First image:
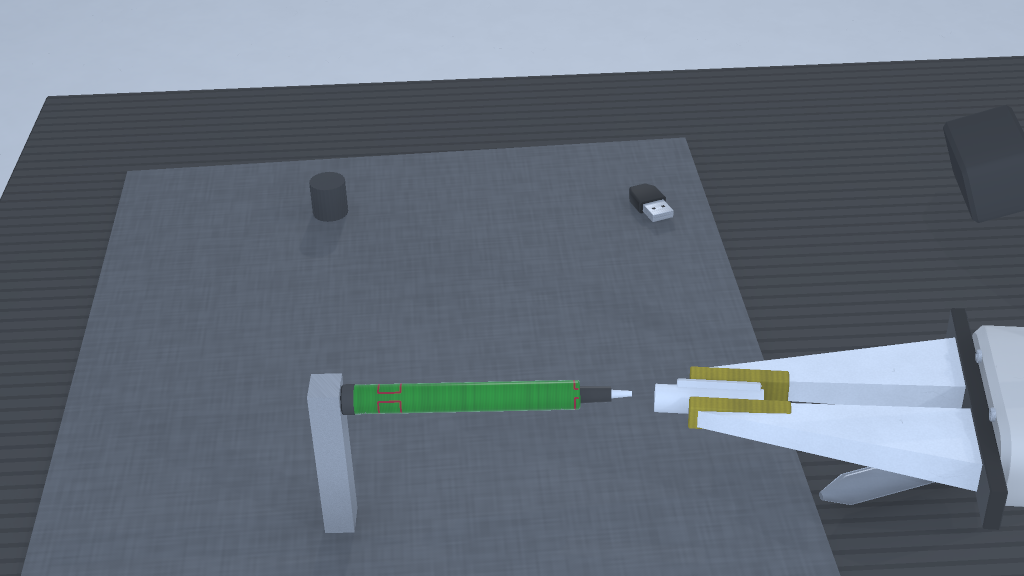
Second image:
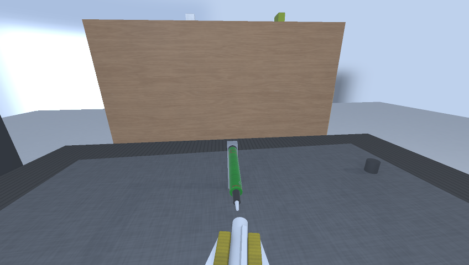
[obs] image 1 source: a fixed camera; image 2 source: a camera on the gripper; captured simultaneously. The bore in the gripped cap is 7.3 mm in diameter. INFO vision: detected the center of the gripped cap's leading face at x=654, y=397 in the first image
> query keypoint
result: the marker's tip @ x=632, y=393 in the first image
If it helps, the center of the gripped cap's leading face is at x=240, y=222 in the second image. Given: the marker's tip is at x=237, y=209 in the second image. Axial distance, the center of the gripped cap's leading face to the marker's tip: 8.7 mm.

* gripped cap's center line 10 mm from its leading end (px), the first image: x=681, y=399
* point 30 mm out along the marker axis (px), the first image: x=711, y=391
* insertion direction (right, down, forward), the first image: [-1.00, 0.02, 0.01]
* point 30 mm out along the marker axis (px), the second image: x=240, y=248
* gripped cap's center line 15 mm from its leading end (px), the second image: x=239, y=242
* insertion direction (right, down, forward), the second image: [-0.04, -0.32, 0.95]
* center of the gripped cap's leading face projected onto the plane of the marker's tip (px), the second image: x=239, y=213
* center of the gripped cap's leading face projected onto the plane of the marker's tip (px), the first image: x=631, y=398
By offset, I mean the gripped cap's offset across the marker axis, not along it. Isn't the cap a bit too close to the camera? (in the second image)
No
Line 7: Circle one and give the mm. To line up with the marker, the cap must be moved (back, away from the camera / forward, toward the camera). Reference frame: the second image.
Forward, toward the camera, 4 mm
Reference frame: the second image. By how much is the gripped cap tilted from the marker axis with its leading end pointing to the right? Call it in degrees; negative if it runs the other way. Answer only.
7
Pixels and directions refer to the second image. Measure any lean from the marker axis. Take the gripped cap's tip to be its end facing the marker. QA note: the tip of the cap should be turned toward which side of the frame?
Left
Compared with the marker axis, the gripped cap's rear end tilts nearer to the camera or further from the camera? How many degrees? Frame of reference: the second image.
1° nearer
